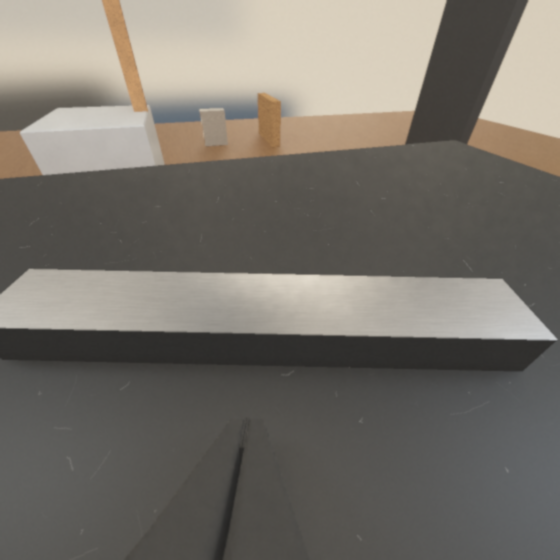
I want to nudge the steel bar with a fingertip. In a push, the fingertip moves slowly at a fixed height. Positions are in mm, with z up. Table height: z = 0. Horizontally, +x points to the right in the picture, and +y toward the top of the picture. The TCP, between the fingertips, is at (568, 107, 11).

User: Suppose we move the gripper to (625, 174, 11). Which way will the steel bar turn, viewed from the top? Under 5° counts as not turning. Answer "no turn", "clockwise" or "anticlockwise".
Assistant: anticlockwise

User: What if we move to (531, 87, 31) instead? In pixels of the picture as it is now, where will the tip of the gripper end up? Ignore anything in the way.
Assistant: (83, 483)

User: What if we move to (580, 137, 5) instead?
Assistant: (279, 363)
